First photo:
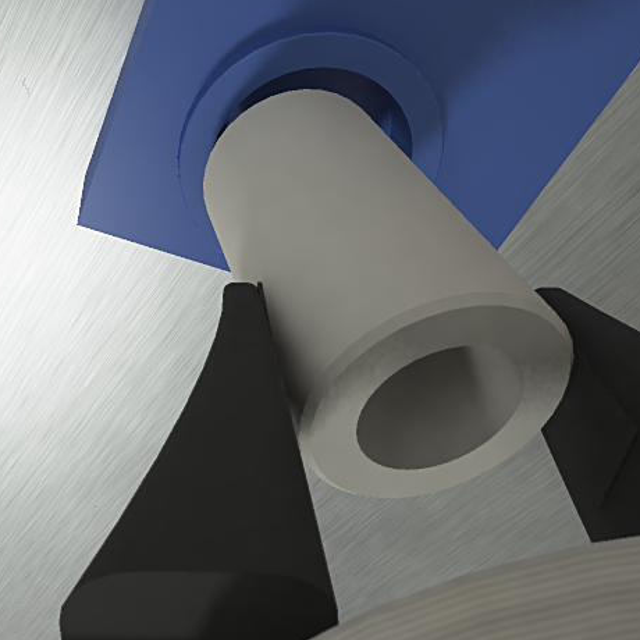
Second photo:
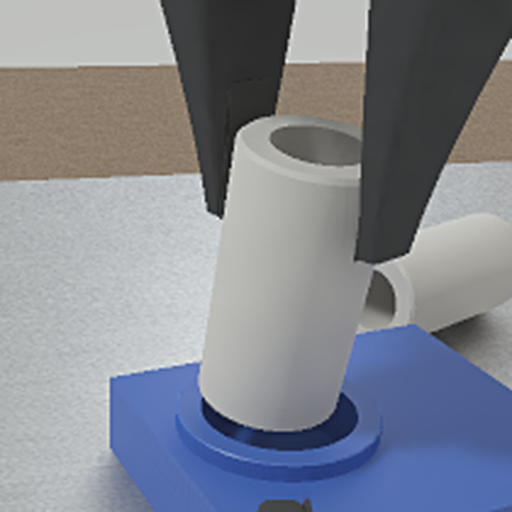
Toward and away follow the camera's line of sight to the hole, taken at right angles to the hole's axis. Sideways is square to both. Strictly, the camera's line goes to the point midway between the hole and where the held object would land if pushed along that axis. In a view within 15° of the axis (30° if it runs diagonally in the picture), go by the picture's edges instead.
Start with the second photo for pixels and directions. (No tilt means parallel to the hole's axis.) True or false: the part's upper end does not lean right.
false
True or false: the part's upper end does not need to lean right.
true
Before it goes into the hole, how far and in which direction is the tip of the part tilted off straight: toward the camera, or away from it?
6° away from the camera
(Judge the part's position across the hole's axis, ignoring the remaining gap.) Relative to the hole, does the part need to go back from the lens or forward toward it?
Forward toward the lens, 2.6 mm.
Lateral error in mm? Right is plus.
-3.7 mm
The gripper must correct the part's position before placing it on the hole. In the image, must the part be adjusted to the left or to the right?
To the right
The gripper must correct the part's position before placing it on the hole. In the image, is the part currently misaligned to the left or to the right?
To the left
